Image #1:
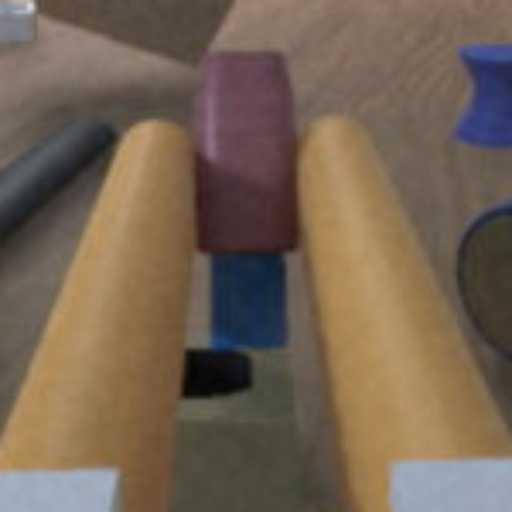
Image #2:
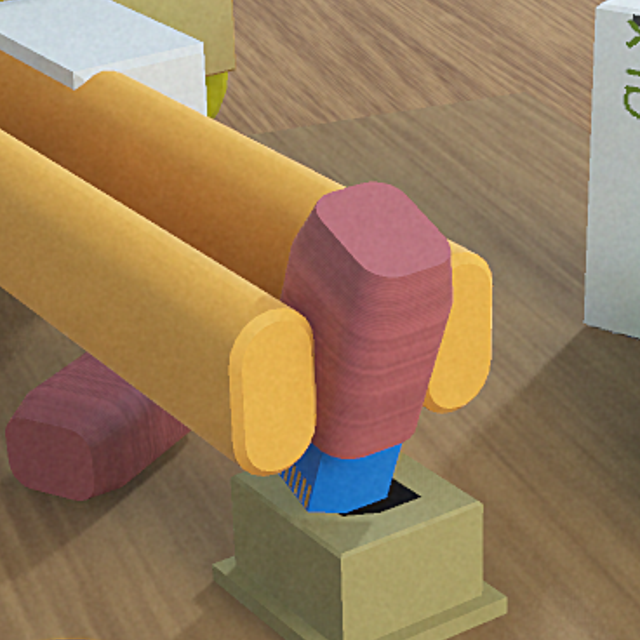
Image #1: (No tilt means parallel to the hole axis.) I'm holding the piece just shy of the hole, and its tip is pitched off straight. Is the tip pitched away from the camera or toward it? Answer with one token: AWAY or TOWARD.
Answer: TOWARD
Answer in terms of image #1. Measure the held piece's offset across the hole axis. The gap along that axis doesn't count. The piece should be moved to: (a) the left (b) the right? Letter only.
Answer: a
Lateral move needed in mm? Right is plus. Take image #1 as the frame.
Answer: -4.5 mm
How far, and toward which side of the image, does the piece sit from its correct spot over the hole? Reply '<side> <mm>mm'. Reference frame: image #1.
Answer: right 4.5mm
